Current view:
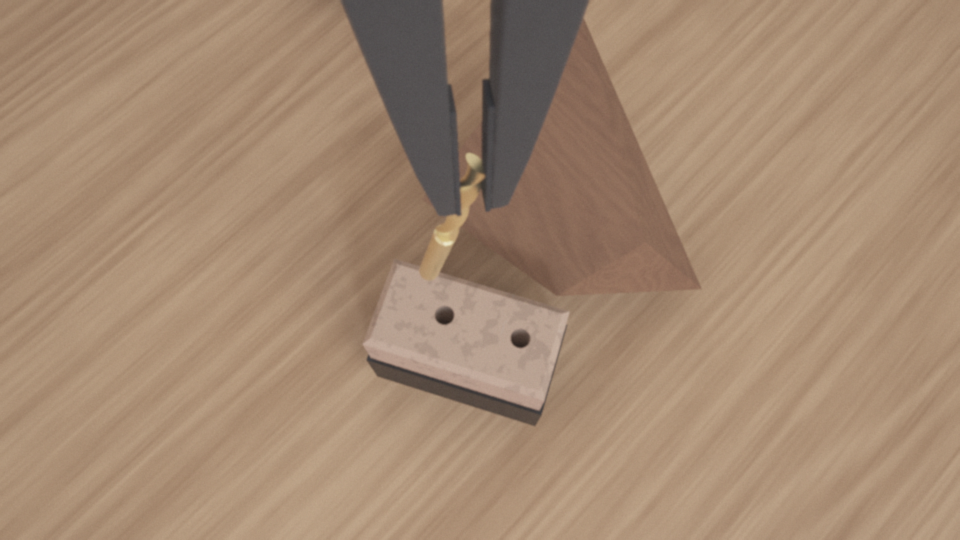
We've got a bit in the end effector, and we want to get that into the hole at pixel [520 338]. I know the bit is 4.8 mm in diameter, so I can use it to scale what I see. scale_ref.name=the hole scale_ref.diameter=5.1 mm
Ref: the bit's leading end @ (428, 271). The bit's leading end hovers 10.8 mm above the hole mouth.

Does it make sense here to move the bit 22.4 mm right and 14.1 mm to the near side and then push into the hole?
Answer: Not yet. Tilt the bit's rear end 10.5° left and 2.7° to the far side, pivoting on its bottom. Then make that move, and guide it straight in.
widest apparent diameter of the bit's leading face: 16 px
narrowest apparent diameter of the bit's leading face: 15 px
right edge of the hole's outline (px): (530, 338)
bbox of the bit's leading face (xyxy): [420, 264, 436, 279]
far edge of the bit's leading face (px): (428, 264)
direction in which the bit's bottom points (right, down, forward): [-0.19, 0.27, 0.94]
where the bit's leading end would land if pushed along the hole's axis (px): (431, 285)
